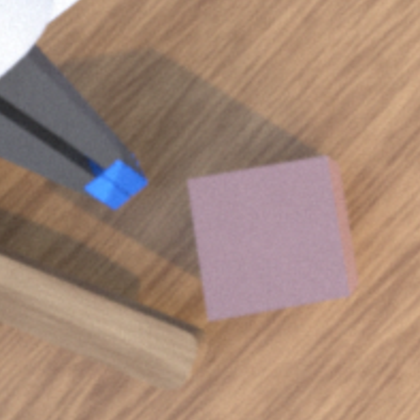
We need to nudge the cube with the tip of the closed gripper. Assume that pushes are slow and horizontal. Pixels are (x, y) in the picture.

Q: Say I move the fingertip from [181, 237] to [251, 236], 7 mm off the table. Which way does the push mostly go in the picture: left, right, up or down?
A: right

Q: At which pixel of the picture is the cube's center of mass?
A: [279, 235]

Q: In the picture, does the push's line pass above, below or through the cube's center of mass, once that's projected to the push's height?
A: Through it

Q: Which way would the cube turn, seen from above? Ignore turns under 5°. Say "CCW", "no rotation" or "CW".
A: no rotation
